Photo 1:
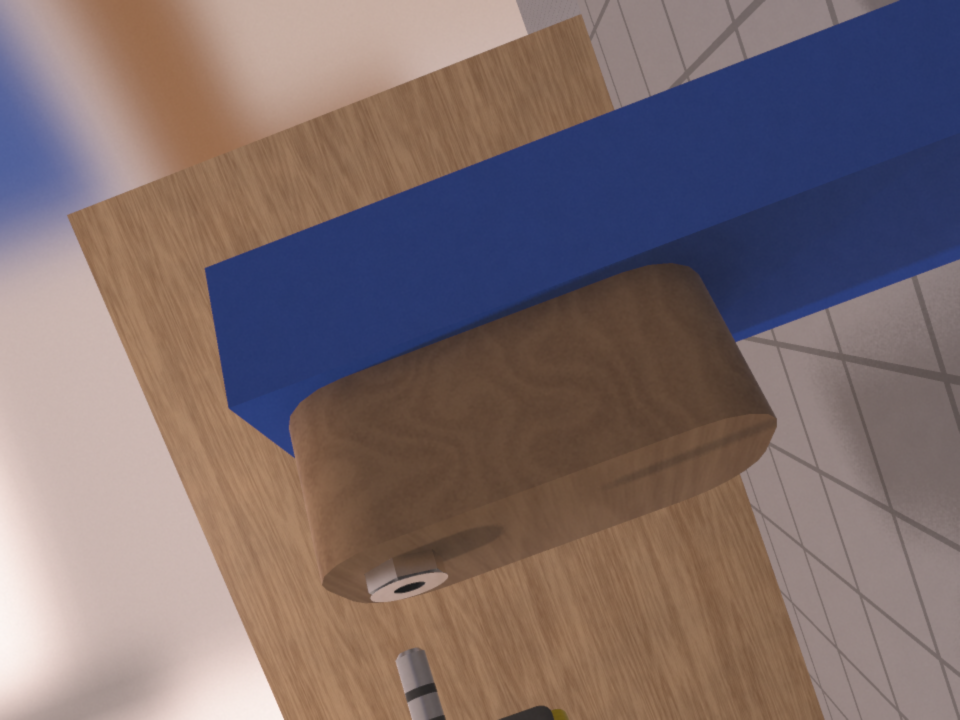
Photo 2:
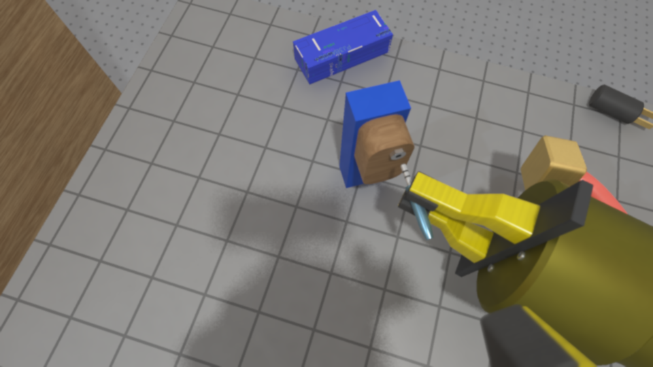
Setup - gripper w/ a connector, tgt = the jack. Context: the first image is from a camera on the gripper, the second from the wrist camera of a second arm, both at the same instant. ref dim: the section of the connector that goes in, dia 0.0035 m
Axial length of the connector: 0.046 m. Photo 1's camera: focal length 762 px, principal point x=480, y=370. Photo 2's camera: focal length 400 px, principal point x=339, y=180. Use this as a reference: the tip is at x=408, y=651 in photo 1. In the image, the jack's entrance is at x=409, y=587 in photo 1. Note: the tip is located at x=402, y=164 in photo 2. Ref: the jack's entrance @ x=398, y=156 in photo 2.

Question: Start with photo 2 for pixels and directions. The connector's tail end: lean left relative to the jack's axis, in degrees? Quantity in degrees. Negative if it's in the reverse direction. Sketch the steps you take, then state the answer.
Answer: Tip at x=402, y=164
30 mm back along its center line: x=420, y=211
If it were straight, that would be at x=420, y=210
The difference has a component of 0.7 px left
At about 1.77 px/mm, that's 0.7 / 1.77 = 0.4 mm
Its tail end leans asin(0.4 / 30) = 1° that way, so its tip points right
Answer: +1
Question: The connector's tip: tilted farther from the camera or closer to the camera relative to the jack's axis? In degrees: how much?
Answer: Closer, 2°
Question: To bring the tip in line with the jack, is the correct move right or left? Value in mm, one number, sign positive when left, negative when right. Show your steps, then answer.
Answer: Tip at x=402, y=164, jack at x=398, y=156
Gap along the axis ≈ 6.9 mm
Pushed straight in, it lands at x=399, y=154
Its miss has a component of 1.1 px right
Scale that way ≈ 1.67 px/mm
Offset = 1.1 / 1.67 = 0.7 mm
Answer: +0.7
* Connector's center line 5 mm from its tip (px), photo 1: x=422, y=695
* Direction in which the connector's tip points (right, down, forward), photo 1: [-0.33, -0.83, 0.45]
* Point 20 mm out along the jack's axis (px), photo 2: x=409, y=185
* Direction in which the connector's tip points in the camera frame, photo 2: [-0.28, -0.91, 0.31]
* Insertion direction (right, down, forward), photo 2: [-0.28, -0.90, 0.35]
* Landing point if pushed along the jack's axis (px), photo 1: x=394, y=592
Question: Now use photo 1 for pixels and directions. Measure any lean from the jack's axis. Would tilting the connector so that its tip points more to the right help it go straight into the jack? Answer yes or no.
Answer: yes
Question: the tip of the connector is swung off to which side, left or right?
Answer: left
